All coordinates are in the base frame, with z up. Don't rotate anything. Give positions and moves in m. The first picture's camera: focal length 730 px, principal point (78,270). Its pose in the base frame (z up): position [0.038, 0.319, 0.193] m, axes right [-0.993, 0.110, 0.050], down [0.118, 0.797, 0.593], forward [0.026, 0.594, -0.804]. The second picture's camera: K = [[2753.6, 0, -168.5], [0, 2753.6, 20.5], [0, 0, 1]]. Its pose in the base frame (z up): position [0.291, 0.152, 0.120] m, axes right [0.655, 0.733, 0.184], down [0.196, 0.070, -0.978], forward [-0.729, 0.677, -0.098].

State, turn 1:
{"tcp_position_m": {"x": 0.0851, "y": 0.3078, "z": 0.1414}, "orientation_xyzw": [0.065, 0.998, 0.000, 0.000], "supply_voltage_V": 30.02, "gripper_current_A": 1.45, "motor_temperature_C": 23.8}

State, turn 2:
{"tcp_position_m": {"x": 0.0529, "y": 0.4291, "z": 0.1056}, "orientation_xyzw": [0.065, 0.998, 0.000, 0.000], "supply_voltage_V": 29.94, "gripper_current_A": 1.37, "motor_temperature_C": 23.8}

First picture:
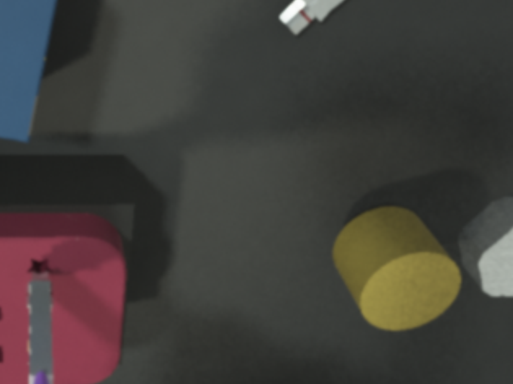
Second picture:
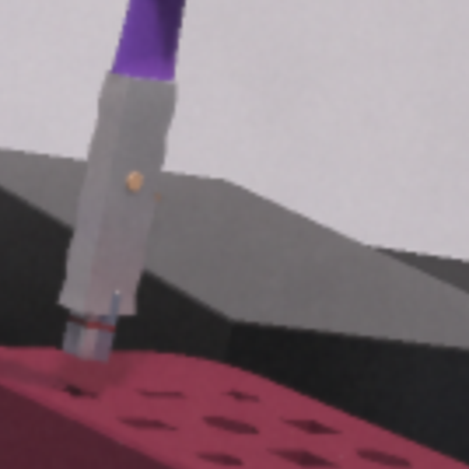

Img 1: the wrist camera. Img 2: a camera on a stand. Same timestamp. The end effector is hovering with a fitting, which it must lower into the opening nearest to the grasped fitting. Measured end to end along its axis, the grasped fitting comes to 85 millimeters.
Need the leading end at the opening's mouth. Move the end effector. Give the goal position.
{"x": 0.0529, "y": 0.4291, "z": 0.1005}

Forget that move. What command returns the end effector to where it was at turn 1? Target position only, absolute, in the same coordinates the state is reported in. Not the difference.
{"x": 0.0851, "y": 0.3078, "z": 0.1414}

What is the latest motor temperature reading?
23.8 C

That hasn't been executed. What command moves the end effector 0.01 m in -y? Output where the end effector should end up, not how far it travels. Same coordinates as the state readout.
{"x": 0.0529, "y": 0.4191, "z": 0.1056}
